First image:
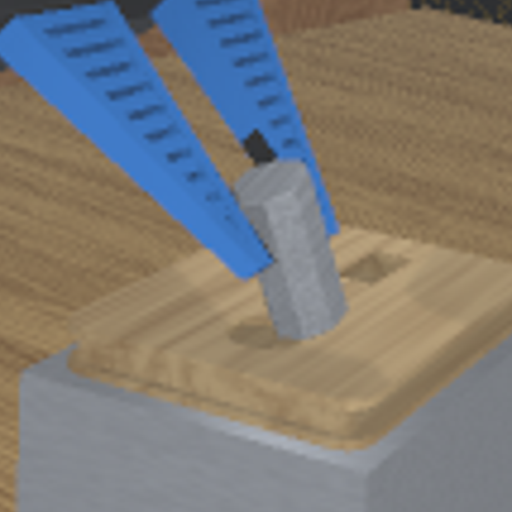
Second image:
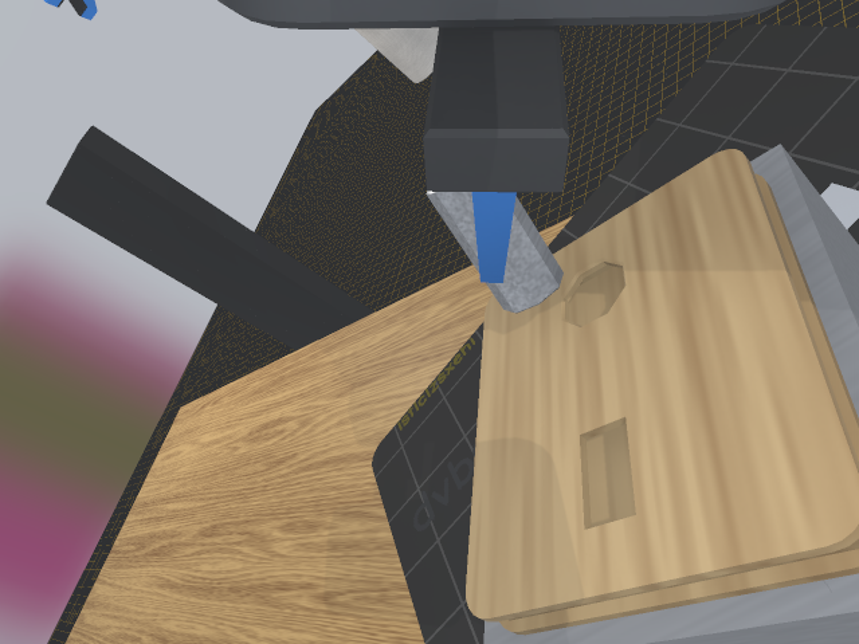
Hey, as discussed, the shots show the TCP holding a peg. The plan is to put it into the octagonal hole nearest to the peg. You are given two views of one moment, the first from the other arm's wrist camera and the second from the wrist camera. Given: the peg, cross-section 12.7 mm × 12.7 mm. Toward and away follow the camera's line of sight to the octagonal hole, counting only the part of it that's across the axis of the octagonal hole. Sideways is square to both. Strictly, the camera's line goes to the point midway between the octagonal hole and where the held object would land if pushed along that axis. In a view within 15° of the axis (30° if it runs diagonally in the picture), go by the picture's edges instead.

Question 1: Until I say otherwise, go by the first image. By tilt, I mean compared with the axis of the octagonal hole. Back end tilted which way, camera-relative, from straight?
Toward the camera.
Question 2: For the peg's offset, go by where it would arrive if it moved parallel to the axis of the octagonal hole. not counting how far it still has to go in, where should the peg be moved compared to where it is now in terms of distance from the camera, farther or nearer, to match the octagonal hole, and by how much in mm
farther, 6 mm
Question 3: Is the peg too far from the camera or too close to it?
Too close to the camera, by 6 mm.
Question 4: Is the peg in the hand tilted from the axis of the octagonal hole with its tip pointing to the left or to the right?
Right
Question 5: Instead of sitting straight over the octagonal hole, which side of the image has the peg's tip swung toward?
Right
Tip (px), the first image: [310, 317]
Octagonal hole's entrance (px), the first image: [267, 331]
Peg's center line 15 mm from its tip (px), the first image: [289, 245]
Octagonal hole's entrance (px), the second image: [591, 291]
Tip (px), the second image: [534, 292]
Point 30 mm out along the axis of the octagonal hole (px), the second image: [482, 198]
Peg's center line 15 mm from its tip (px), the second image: [494, 230]
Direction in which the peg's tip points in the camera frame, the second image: [0.56, 0.77, 0.31]
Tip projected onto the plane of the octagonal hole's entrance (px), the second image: [552, 307]
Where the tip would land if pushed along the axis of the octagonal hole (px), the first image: [308, 346]
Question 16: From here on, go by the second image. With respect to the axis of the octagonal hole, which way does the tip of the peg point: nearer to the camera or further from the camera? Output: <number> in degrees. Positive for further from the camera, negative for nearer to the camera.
-12
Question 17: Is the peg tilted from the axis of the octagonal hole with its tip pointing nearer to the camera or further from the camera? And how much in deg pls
12° nearer
